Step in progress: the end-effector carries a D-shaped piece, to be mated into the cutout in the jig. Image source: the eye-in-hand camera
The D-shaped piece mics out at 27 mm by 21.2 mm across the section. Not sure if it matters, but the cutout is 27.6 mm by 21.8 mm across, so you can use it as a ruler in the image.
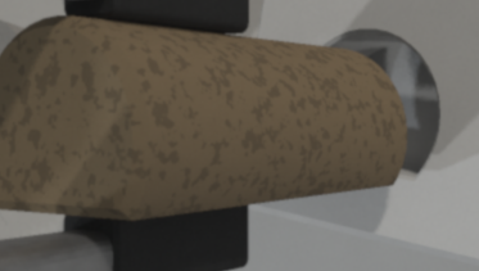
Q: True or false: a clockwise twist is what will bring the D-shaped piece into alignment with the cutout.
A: True
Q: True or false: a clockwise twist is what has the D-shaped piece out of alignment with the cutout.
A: False
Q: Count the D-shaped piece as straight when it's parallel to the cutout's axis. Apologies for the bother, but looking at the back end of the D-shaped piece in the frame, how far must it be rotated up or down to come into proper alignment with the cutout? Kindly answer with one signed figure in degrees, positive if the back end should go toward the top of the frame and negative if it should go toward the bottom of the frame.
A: +4°
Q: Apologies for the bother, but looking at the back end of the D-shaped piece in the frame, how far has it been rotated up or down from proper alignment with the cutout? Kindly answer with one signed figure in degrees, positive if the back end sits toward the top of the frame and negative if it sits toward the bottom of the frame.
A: -4°
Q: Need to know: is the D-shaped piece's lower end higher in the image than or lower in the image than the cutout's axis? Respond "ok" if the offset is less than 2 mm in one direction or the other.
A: Lower
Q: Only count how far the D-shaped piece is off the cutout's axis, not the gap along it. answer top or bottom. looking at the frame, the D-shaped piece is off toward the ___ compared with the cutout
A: bottom
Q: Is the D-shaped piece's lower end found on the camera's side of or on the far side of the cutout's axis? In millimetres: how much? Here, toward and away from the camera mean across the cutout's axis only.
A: 1.2 mm to the far side
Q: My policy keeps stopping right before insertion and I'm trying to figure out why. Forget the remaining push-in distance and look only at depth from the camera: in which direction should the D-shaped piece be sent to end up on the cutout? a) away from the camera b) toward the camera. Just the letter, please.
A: b
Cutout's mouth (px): (361, 116)
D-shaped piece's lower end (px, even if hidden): (336, 133)
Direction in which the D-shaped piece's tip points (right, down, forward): [0.49, 0.00, 0.87]
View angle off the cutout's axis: 32 degrees
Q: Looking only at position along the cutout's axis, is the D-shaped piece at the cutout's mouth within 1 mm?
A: No
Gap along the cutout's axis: 4.8 mm
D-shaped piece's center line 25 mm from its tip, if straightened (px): (234, 124)
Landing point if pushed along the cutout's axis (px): (352, 135)
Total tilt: 4 degrees
